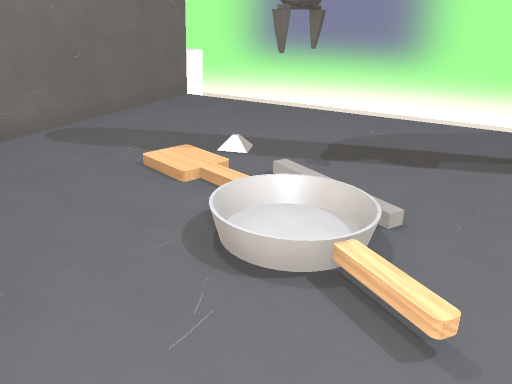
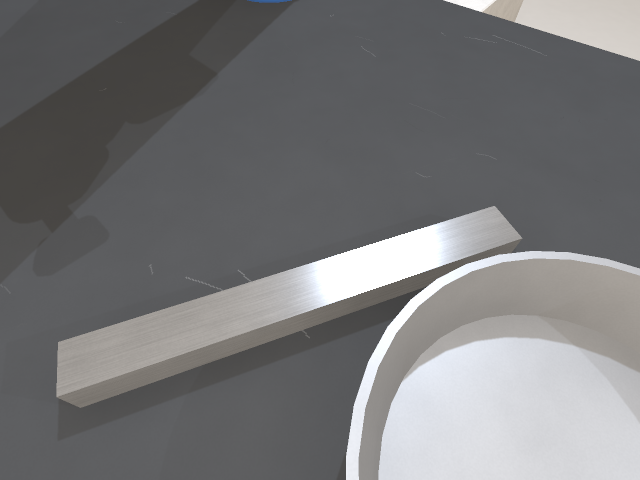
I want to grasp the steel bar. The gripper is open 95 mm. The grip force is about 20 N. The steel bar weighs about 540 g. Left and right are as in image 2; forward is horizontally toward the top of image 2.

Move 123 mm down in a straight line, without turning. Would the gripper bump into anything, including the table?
No.
